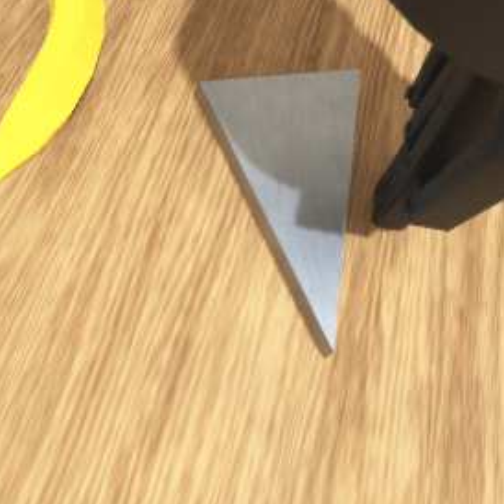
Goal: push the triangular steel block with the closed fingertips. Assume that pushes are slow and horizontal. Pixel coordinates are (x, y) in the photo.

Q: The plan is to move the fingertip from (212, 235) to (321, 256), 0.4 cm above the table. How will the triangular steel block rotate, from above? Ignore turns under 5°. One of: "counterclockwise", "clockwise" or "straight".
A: counterclockwise
